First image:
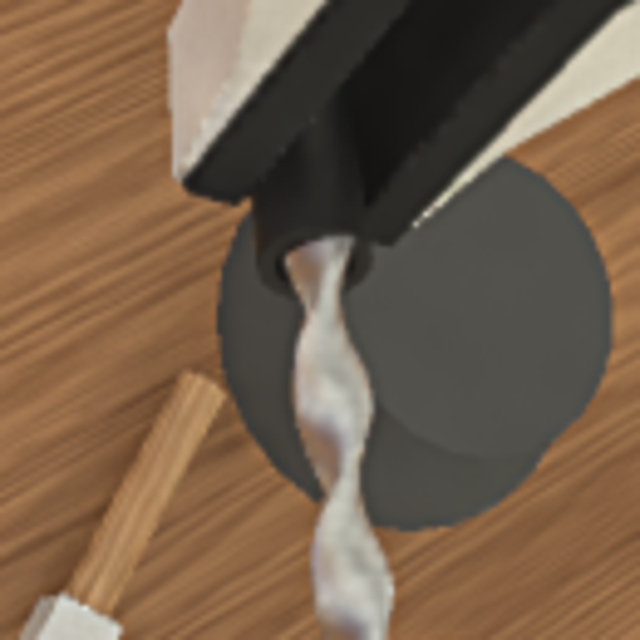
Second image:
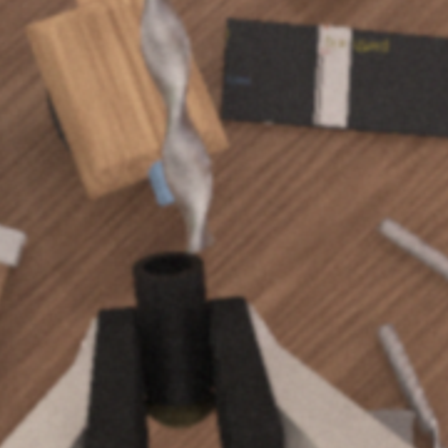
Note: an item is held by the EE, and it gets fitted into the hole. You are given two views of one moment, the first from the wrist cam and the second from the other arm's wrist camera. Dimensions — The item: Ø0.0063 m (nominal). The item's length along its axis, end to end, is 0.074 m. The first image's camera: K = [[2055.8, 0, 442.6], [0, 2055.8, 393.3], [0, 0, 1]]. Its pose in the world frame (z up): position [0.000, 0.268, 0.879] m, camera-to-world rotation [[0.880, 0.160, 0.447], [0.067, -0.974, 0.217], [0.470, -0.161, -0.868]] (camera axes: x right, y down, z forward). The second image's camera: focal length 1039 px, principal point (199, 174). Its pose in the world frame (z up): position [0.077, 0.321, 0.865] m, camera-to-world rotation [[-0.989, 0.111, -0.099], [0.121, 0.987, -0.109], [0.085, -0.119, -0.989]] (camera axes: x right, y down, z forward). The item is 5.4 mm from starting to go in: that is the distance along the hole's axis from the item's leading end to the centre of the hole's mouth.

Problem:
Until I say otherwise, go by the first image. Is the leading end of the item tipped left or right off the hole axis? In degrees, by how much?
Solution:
right, 1°

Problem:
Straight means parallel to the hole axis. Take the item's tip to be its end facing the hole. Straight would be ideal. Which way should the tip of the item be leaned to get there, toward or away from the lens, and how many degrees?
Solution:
Away from the lens, 11°

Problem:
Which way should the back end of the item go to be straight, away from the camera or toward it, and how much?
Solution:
Toward the camera, 11 degrees.

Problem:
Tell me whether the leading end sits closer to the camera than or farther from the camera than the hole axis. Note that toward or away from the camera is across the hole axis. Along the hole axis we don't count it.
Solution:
closer
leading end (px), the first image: (317, 250)
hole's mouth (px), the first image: (315, 264)
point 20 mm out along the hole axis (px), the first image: (339, 456)
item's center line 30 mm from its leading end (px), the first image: (353, 598)
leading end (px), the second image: (200, 246)
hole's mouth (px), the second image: (168, 265)
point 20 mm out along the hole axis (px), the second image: (155, 127)
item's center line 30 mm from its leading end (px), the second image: (160, 18)
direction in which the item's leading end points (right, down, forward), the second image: [0.17, 0.98, 0.14]
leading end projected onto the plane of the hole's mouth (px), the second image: (203, 284)
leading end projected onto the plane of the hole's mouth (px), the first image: (311, 199)

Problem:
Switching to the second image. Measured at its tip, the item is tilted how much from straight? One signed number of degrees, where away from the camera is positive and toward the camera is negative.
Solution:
-10°

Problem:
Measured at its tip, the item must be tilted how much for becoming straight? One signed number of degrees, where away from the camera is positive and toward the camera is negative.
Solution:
+10°

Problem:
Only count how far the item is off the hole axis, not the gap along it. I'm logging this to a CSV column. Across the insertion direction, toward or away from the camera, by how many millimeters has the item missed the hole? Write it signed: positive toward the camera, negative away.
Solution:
7.6

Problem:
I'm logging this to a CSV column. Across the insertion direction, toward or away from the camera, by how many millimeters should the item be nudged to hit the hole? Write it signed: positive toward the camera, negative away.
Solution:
-7.6
